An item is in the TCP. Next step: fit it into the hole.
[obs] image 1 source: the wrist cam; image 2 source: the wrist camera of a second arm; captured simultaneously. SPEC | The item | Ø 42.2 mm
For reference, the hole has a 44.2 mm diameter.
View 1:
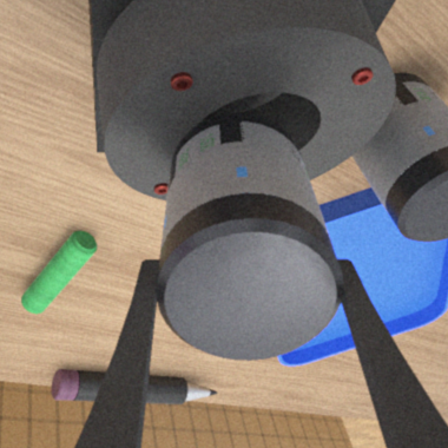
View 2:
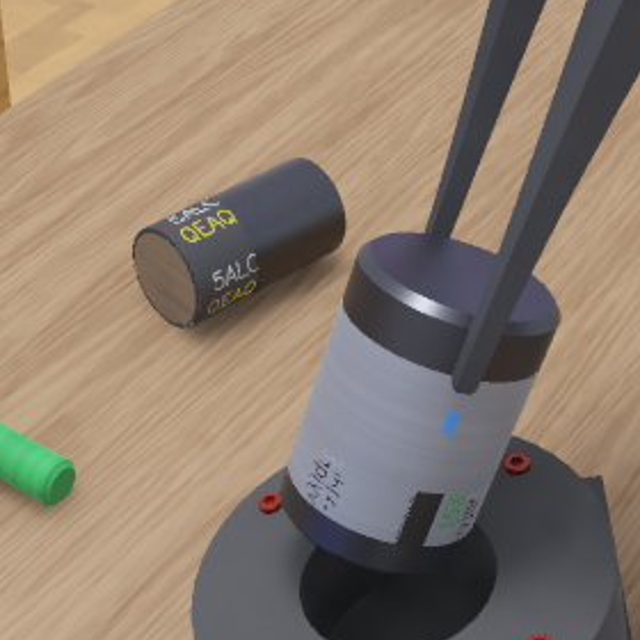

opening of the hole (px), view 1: (254, 136)
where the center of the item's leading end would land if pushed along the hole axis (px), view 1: (229, 144)
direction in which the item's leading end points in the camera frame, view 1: [0.01, -0.53, 0.85]
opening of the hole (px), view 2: (396, 576)
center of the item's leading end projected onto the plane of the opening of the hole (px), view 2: (378, 553)
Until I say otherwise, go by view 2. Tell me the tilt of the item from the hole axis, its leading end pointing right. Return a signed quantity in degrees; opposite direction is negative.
-32
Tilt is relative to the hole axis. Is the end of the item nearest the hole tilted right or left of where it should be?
left
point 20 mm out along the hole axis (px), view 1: (268, 189)
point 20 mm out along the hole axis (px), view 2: (378, 515)
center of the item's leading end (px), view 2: (368, 521)
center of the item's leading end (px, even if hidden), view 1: (235, 171)
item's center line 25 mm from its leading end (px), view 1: (240, 213)
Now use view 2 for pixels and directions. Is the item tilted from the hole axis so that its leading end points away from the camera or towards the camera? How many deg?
9 degrees towards
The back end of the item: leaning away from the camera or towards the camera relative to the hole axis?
away
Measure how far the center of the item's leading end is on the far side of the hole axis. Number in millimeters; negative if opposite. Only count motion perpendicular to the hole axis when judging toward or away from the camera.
8.4
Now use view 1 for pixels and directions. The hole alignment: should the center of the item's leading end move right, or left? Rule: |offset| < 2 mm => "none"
right
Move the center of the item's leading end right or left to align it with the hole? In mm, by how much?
8.7 mm right
